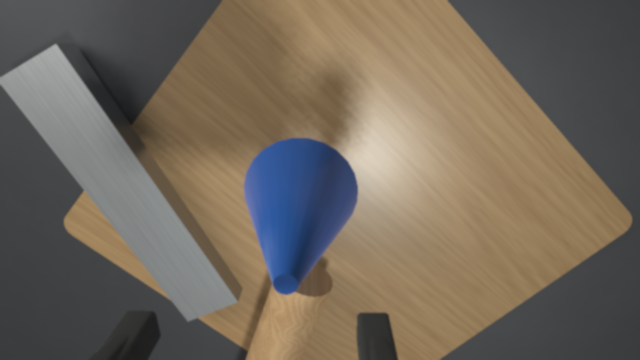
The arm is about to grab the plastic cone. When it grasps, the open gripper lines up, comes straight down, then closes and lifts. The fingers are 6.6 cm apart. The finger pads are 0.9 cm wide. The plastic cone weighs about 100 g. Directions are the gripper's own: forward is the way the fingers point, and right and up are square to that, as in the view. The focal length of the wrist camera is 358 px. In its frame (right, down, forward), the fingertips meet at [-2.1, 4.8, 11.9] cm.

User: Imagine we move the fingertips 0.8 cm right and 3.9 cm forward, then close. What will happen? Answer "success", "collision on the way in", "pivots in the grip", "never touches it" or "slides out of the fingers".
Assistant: success
